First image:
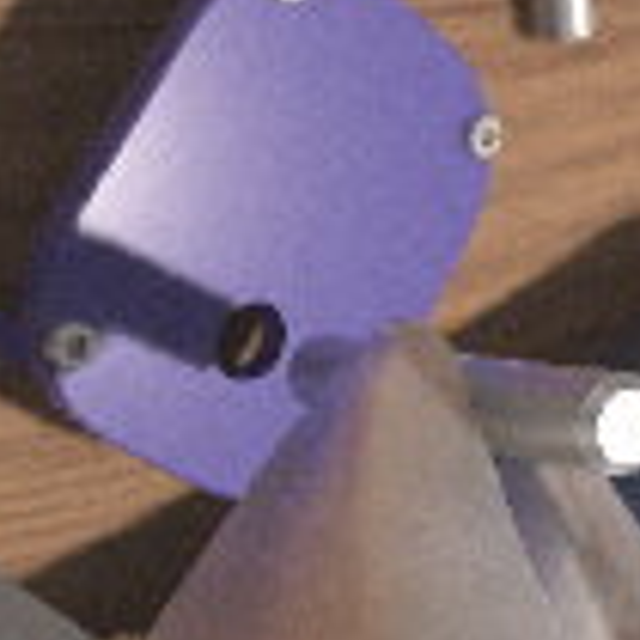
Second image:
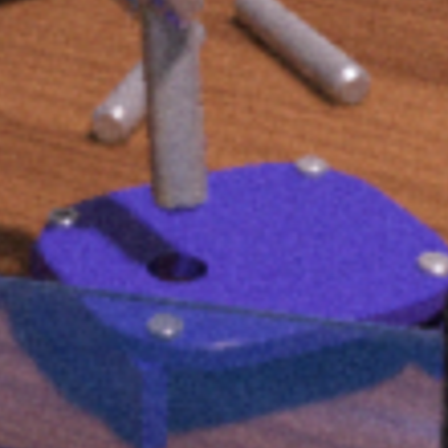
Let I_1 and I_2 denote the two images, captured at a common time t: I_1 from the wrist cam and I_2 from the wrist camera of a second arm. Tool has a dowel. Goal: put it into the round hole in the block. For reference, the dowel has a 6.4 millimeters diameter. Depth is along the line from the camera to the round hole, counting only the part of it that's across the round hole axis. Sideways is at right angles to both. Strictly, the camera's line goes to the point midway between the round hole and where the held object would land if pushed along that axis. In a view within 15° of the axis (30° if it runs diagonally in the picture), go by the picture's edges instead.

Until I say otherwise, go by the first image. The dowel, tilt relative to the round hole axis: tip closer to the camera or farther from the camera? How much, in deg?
farther, 17°

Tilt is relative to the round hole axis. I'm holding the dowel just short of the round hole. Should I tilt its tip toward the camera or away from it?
Toward the camera.

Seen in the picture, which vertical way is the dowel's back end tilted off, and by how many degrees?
Up, 4°

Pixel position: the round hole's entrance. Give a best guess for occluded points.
(251, 342)

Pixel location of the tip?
(319, 372)

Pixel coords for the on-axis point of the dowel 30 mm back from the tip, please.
(539, 412)

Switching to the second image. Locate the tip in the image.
(181, 209)

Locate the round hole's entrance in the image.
(177, 268)

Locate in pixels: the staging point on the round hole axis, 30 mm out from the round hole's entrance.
(184, 27)

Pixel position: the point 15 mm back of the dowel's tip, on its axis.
(172, 78)

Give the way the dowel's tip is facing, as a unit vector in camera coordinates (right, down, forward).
[0.09, 0.98, 0.20]

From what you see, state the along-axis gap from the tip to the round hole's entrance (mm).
8 mm

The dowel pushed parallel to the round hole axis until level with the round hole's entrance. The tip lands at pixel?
(179, 270)

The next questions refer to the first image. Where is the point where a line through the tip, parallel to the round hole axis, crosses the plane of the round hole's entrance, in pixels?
(255, 346)

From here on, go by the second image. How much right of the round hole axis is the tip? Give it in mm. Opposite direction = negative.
0
